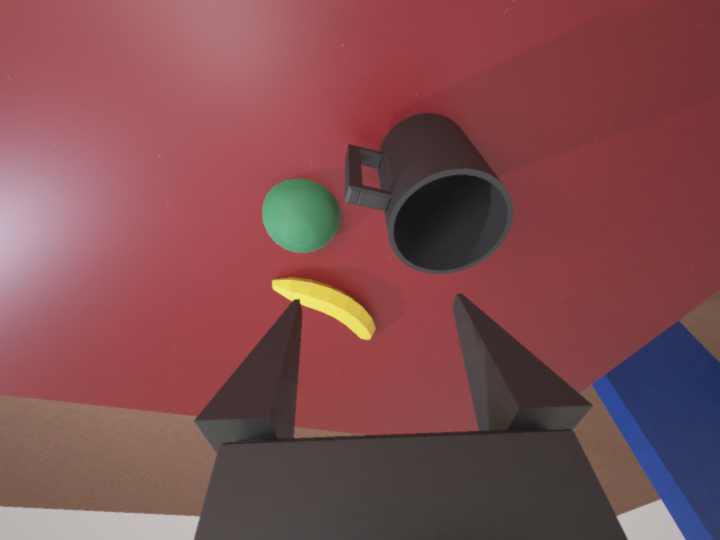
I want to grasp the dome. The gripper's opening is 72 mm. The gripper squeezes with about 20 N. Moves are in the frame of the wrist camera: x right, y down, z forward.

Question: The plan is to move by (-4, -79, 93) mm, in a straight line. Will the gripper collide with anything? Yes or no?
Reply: No

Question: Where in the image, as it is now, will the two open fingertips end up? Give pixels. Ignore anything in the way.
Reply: (317, 185) and (414, 182)

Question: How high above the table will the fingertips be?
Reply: 49 mm
